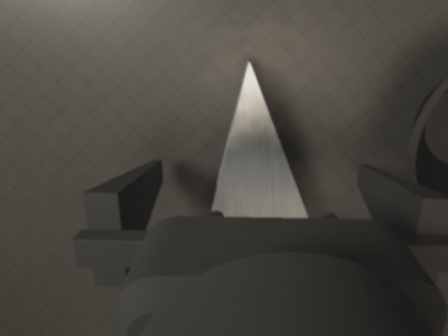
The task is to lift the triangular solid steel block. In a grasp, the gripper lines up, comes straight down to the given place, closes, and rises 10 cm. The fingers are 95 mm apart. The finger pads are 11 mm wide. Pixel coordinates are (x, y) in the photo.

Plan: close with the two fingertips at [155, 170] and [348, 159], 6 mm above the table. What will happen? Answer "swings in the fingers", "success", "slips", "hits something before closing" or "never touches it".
success
